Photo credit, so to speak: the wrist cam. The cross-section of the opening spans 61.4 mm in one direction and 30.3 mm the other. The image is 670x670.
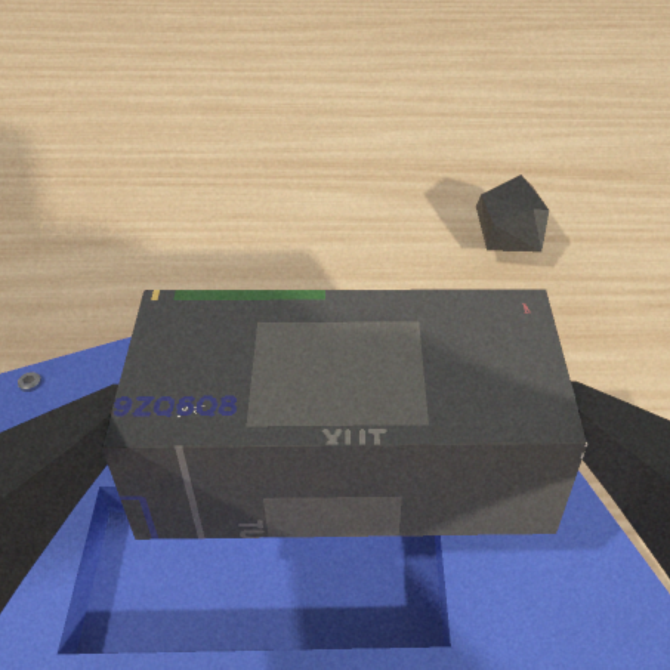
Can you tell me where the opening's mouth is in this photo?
(262, 561)
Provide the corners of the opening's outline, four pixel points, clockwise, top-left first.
(99, 486), (435, 482), (451, 647), (56, 654)
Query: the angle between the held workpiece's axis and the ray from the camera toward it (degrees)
35.6°
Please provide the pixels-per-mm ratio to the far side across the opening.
5.4
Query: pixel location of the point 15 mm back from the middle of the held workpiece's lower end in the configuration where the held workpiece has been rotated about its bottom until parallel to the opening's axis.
(346, 392)
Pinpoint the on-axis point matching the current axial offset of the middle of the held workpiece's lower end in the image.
(250, 483)
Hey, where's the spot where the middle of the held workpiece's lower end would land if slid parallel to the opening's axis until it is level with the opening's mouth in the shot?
(347, 533)
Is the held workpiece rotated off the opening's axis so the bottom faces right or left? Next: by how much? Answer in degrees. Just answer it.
Left, 0.2°
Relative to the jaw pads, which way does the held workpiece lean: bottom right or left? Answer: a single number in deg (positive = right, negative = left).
0.0
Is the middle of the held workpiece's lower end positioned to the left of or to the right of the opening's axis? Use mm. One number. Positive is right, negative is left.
15
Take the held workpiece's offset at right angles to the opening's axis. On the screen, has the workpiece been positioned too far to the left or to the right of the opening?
It has been positioned too far to the right.
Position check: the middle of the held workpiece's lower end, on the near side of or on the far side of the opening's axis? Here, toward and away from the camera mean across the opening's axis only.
Far side
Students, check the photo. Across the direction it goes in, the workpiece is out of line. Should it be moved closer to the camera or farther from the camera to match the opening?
Closer
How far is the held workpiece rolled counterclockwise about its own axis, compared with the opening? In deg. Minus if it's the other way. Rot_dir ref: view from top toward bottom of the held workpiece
0.0
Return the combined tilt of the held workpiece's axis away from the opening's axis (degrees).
0.7°
